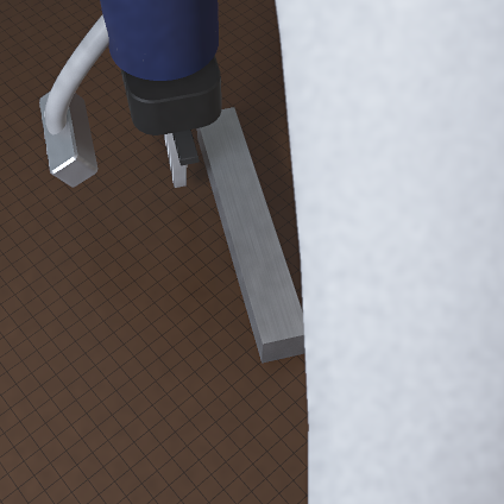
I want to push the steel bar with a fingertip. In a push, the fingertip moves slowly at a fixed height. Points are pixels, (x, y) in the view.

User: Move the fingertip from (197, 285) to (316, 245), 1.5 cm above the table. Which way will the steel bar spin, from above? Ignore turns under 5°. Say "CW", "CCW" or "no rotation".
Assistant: CCW
